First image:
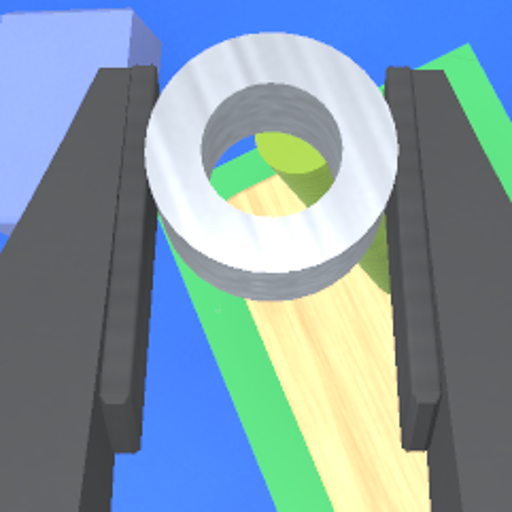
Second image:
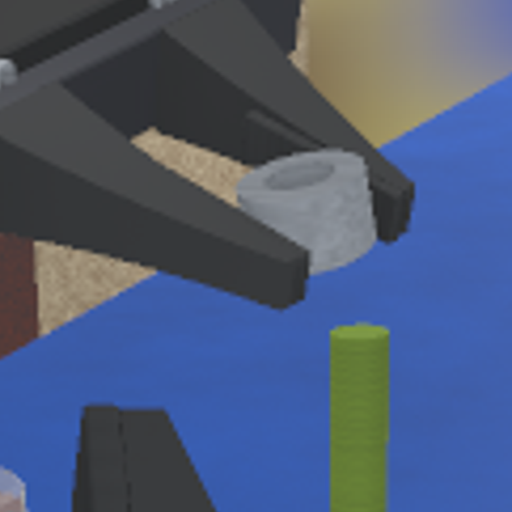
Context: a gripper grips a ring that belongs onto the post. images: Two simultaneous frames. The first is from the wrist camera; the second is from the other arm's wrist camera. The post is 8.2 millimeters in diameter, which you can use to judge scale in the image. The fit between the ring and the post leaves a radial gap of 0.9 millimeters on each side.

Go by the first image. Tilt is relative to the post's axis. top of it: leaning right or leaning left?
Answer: right
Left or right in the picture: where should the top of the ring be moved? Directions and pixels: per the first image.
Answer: Left
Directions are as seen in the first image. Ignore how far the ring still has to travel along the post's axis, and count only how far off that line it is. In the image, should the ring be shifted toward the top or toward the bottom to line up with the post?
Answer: Toward the top
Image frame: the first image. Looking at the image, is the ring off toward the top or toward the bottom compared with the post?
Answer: It's off toward the bottom of the image.
